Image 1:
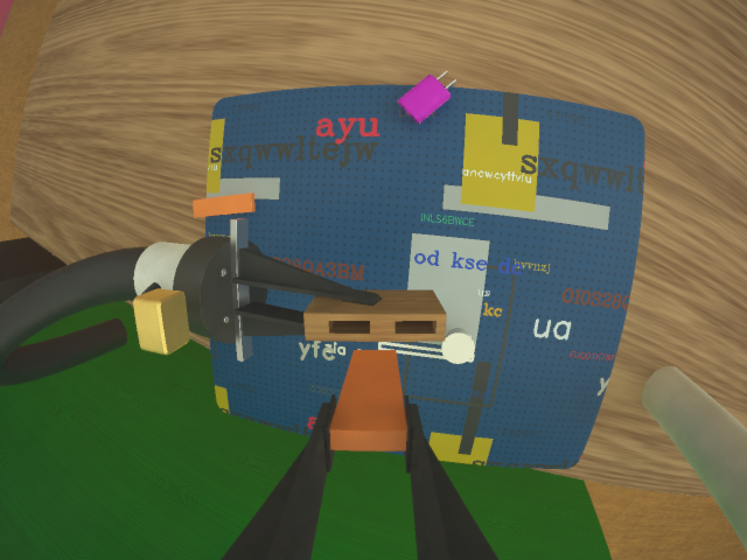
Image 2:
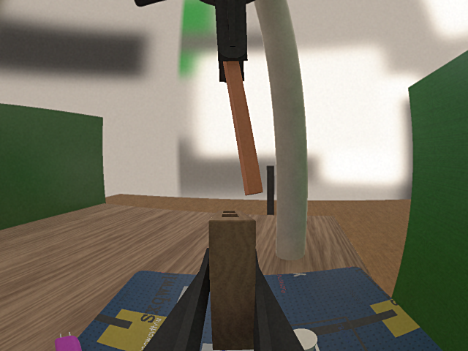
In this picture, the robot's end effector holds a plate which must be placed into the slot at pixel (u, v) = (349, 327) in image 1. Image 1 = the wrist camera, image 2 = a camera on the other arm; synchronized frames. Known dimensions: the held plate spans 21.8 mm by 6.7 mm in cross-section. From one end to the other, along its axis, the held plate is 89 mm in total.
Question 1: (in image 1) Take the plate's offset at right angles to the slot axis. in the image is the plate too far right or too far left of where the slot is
too far right
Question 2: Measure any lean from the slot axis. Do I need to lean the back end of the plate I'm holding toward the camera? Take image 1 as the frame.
No.
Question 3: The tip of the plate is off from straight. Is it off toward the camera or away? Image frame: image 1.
away
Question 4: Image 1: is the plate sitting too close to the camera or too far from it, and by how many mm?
too far from the camera, 10.2 mm
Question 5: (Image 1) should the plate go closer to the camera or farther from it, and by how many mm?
closer to the camera, 10.2 mm
